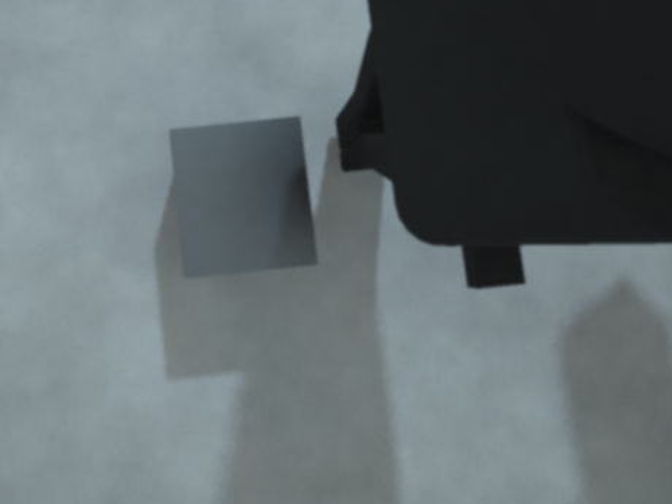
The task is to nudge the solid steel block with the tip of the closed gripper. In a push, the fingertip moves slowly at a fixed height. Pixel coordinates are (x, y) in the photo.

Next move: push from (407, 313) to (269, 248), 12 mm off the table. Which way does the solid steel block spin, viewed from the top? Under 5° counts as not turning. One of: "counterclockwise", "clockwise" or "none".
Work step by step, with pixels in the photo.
In the photo, it goes mostly left.
The center of mass is at (240, 201).
The push's line passes below the center of mass.
Pushing left, below the center of mass, turns it clockwise.
Answer: clockwise
